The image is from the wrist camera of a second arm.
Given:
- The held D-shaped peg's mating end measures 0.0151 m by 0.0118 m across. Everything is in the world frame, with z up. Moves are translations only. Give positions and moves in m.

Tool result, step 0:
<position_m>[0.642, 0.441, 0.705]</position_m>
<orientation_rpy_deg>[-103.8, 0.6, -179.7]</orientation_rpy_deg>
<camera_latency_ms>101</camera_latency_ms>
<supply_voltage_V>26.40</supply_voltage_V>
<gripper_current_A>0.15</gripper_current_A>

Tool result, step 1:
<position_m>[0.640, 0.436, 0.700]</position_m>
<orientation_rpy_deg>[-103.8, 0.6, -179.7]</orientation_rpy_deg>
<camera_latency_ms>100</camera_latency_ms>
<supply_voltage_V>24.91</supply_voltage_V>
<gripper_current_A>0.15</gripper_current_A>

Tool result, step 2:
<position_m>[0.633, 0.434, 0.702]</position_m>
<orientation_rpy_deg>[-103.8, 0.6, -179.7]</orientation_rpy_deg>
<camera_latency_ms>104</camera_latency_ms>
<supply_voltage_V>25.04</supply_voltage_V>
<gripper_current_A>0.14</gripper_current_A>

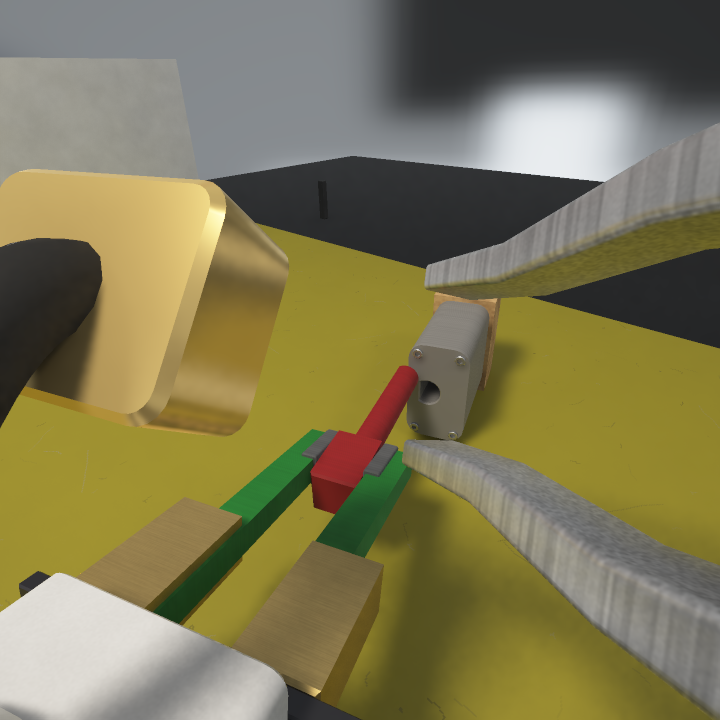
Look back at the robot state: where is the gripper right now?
[0.633, 0.434, 0.702]
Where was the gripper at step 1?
[0.640, 0.436, 0.700]
